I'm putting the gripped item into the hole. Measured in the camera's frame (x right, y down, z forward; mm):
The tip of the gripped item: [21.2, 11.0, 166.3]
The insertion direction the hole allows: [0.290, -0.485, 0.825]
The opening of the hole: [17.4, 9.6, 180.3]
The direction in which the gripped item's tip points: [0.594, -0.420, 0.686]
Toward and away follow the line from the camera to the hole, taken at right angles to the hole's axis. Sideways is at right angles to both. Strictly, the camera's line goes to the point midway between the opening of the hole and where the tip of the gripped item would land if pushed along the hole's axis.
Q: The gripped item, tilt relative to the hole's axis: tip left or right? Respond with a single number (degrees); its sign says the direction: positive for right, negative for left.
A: 19

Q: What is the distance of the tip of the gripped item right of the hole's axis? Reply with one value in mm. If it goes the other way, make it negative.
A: 5.8

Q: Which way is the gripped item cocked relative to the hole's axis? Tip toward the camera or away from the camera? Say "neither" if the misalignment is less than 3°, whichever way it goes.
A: Toward

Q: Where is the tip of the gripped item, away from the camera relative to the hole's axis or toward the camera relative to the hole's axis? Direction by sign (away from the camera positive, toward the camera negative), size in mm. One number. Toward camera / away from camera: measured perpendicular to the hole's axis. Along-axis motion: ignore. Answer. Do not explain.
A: -7.4
